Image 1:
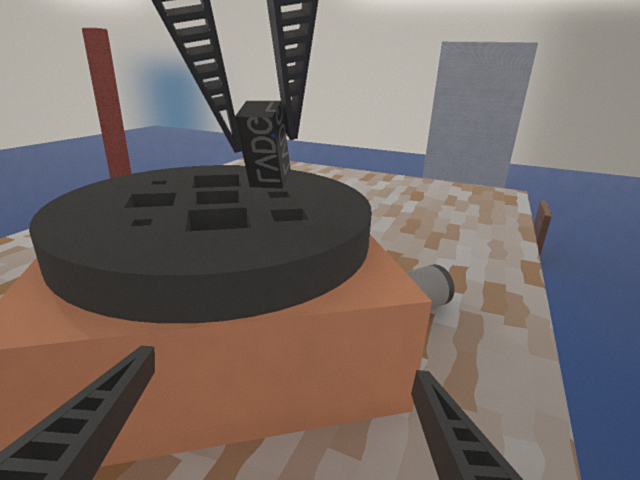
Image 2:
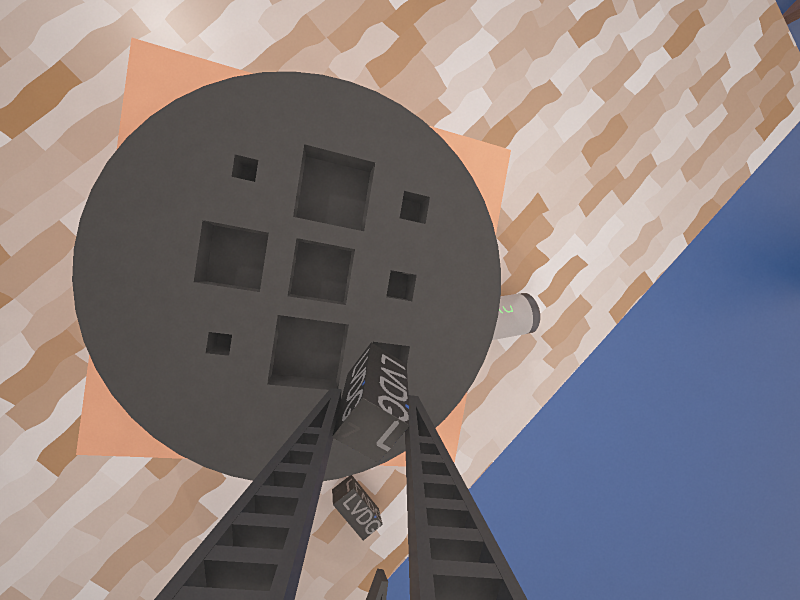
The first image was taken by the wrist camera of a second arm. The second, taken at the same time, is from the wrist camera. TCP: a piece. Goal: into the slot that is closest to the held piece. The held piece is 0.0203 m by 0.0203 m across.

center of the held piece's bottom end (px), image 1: (270, 178)
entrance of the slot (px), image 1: (289, 214)
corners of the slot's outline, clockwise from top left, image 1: (269, 210), (302, 208), (309, 219), (274, 221)
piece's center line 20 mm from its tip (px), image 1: (265, 148)
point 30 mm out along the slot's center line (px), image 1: (289, 167)
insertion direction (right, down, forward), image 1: [-0.03, 0.91, 0.42]
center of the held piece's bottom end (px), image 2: (377, 368)
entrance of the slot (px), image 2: (388, 362)
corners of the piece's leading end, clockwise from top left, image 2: (371, 342), (406, 364), (382, 394), (347, 373)
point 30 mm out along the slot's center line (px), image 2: (401, 379)
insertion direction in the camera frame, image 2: [-0.23, -0.08, 0.97]
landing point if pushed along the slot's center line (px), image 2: (370, 357)
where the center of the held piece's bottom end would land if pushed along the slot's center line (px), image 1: (271, 214)
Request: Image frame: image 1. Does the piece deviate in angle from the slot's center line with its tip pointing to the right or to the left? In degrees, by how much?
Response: 7° right
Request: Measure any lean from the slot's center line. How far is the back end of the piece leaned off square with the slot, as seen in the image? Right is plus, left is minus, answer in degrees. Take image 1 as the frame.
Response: -7°
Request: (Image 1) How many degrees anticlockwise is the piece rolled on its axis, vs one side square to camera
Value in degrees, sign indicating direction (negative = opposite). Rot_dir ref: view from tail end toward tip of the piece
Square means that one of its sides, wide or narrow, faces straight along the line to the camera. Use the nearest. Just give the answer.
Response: -20
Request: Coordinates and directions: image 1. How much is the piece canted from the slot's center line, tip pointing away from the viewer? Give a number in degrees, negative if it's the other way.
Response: 18
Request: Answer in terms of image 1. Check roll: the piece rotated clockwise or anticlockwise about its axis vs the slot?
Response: clockwise
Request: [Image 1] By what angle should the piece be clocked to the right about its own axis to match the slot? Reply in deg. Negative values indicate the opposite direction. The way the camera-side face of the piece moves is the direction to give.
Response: 24
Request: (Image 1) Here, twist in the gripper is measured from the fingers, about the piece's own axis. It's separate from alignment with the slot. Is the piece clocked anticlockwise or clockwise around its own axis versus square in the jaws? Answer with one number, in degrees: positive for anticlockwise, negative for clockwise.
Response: -29
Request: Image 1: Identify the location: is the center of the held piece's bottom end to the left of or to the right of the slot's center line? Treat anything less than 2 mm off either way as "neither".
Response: left
